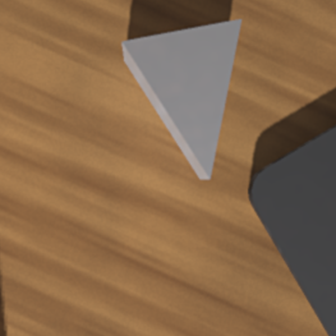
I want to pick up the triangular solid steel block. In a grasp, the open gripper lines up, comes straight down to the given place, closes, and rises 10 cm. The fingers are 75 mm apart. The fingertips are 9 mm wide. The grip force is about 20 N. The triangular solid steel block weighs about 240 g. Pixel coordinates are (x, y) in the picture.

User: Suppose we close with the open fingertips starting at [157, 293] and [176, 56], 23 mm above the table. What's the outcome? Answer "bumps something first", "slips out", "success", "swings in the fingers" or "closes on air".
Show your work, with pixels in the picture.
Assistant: Way in: a finger hits the triangular solid steel block at [180, 30].
Answer: bumps something first
